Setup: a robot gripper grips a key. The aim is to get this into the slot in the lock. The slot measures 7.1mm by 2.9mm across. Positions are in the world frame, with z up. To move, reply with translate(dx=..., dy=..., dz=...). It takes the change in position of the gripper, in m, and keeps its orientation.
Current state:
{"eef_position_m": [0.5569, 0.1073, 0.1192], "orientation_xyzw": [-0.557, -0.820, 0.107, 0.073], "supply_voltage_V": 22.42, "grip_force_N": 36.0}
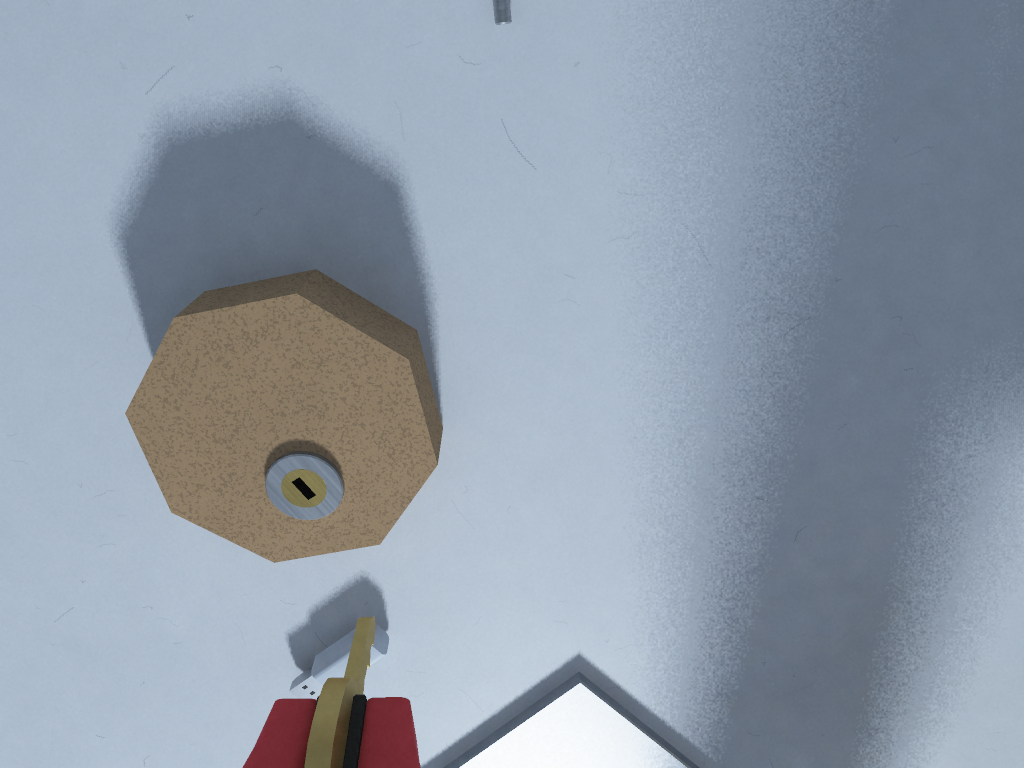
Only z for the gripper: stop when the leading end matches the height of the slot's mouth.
translate(dx=0.0000, dy=0.0000, dz=-0.0751)

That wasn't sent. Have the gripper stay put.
translate(dx=0.0000, dy=0.0000, dz=0.0000)
